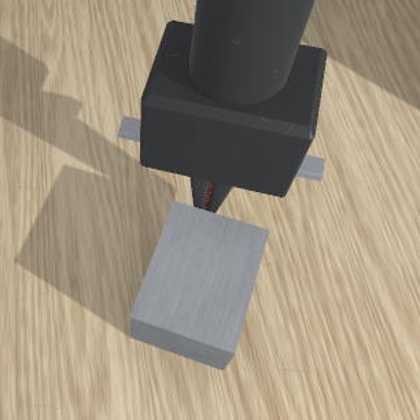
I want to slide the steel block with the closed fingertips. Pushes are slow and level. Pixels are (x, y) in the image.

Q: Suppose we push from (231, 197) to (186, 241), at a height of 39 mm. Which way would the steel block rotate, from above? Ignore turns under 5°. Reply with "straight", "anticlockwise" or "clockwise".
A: anticlockwise
